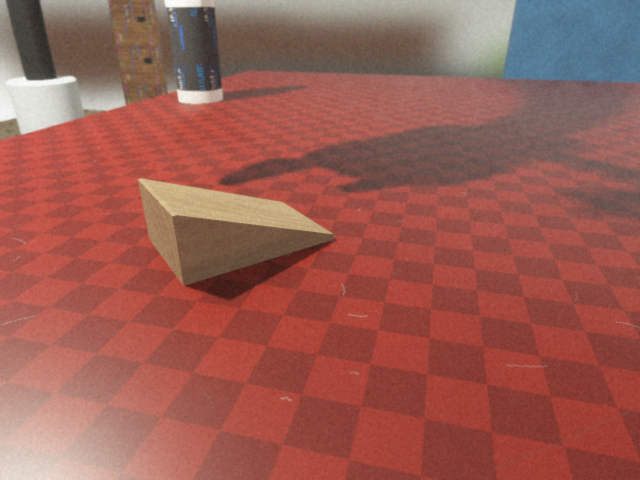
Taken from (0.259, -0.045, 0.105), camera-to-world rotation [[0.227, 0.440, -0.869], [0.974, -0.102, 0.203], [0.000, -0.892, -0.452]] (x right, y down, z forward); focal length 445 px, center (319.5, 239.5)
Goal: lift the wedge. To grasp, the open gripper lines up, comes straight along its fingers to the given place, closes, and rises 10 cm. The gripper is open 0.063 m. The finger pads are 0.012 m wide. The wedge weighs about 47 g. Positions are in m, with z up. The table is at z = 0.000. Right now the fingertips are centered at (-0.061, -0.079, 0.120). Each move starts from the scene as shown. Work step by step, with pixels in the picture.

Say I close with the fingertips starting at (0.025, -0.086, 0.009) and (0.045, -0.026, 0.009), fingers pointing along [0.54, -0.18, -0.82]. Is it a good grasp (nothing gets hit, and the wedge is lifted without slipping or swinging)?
Open fingertips: (145, 215) and (261, 219)
Their height above the table: 0.009 m
Way in: a finger hits the wedge at (264, 209).
Answer: No

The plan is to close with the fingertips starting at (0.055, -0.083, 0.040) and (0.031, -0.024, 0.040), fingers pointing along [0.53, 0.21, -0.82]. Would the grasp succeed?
Open fingertips: (133, 177) and (258, 155)
Their height above the table: 0.040 m
Way in: clear.
Between the pads: nothing. They close 0.004 m short of it.
Answer: No
